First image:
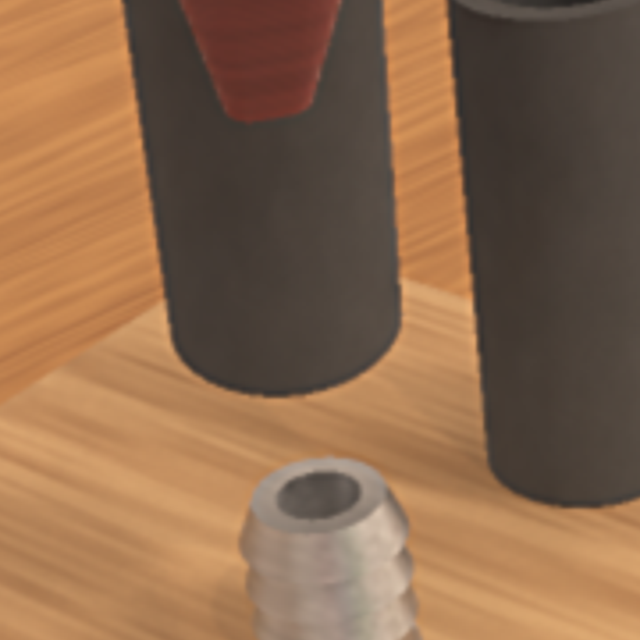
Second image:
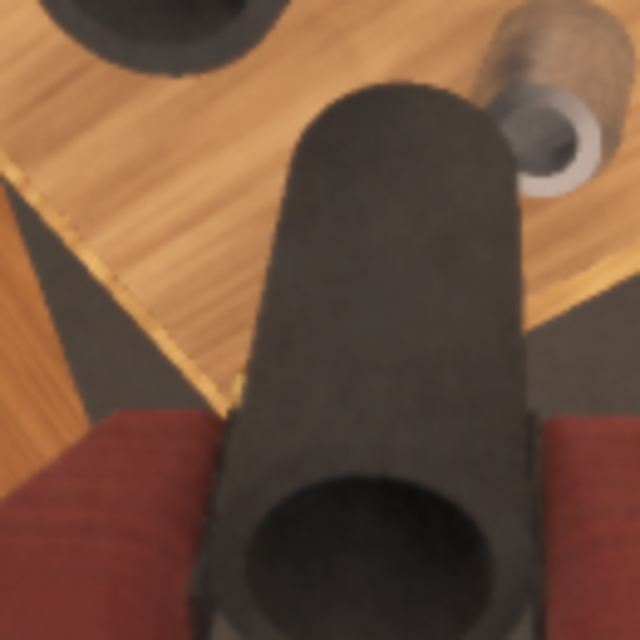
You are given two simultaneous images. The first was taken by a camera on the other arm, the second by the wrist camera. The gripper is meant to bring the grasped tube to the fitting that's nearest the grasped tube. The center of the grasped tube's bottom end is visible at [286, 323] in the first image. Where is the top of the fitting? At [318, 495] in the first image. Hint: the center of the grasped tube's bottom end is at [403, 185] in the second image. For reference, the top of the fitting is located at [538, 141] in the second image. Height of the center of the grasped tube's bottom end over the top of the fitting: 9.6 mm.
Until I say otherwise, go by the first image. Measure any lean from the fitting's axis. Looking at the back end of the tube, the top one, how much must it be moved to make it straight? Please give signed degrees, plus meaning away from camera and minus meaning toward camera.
+9°
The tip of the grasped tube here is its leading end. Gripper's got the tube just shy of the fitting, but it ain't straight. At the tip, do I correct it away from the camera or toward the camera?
Toward
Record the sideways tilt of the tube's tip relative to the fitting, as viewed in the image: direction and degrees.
Left, 2°
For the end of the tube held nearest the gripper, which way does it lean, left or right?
right
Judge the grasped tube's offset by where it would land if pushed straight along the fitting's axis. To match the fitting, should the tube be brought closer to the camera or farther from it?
Closer
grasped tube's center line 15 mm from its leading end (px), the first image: [268, 155]
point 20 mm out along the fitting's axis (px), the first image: [285, 254]
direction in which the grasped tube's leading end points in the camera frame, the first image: [0.05, 0.69, 0.72]
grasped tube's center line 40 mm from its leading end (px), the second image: [372, 542]
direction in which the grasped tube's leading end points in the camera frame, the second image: [0.02, -0.51, 0.86]
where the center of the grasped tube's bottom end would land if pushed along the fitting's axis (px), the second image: [428, 126]
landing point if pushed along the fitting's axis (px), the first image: [301, 433]
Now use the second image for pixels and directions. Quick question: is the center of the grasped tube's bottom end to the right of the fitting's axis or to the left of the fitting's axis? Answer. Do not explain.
left
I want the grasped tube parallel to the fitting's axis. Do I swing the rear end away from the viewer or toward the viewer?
away
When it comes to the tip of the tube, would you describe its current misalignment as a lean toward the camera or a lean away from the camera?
Away
